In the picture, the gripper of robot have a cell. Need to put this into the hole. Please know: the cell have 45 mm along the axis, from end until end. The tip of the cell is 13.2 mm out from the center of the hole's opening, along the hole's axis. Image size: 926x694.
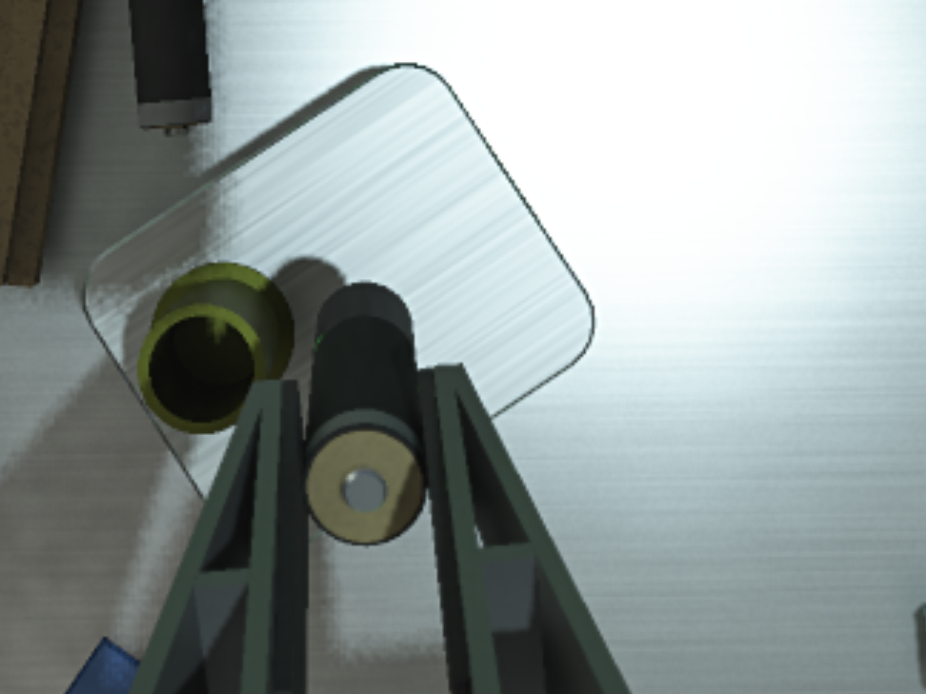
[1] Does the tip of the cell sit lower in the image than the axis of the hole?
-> no
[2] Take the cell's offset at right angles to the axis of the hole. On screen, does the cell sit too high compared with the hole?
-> Yes
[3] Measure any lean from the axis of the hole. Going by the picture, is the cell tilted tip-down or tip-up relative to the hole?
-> tip-up
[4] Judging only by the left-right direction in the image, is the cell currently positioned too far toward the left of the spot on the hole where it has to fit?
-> No
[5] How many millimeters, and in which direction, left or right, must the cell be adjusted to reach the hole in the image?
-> 18.9 mm, left
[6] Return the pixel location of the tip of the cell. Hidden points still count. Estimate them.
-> [364, 328]
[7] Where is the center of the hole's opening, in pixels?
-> [201, 369]
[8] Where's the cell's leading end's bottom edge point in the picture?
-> [364, 373]
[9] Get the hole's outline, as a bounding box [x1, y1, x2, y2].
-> [148, 315, 254, 422]
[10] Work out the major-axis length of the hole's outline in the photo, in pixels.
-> 107
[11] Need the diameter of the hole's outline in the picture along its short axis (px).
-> 105
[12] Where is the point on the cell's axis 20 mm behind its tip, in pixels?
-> [364, 389]
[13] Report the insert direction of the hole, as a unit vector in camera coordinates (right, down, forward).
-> [0.01, 0.07, 1.00]
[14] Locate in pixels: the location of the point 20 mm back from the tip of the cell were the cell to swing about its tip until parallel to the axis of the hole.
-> [362, 358]
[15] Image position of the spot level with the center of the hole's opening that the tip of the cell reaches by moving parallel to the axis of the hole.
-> [365, 311]
